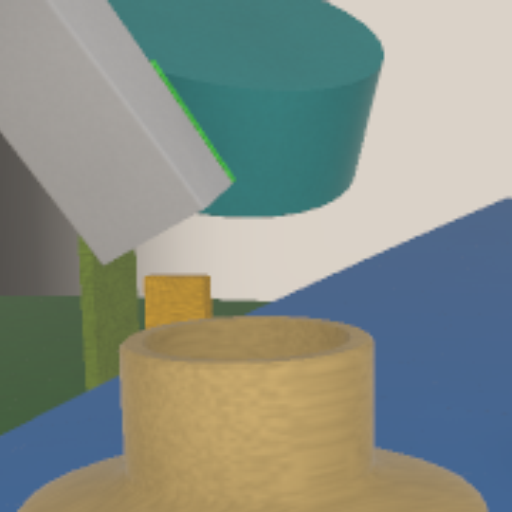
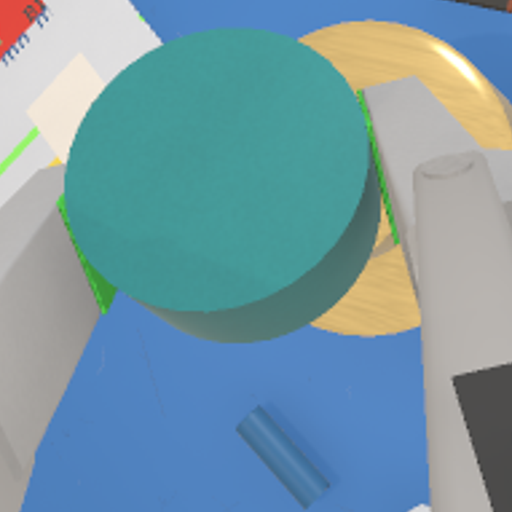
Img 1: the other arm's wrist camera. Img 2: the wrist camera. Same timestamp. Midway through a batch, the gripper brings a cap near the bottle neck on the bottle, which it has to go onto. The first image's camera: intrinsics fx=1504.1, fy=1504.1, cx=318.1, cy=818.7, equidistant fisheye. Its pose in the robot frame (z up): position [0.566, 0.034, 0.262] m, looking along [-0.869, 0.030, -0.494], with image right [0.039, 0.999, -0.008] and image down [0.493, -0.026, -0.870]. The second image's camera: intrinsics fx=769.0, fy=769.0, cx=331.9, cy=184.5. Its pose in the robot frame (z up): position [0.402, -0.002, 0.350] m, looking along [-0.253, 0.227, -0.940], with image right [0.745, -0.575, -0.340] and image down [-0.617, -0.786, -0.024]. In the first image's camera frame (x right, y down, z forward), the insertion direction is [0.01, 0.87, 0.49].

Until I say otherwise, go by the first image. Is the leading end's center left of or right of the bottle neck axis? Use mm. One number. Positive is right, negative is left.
-4.4
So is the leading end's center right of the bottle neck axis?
No
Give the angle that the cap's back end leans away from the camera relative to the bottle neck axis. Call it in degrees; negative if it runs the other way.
-22.3
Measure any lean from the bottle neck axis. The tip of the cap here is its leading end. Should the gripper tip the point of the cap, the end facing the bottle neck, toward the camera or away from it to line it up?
Toward the camera
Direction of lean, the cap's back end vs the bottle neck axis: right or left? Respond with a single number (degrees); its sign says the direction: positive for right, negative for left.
10.4
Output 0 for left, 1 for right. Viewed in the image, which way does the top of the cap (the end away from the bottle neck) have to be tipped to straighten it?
0
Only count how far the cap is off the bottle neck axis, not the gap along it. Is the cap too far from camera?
Yes
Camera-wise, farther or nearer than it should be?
Farther
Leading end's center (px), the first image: (208, 146)
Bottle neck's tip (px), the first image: (246, 337)
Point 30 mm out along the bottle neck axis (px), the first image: (241, 115)
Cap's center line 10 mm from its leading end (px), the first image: (220, 80)
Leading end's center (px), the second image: (247, 210)
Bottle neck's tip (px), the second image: (315, 173)
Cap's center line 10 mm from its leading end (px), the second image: (229, 183)
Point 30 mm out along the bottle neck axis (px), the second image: (239, 165)
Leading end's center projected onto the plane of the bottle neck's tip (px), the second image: (311, 209)
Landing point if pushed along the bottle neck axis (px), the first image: (213, 332)
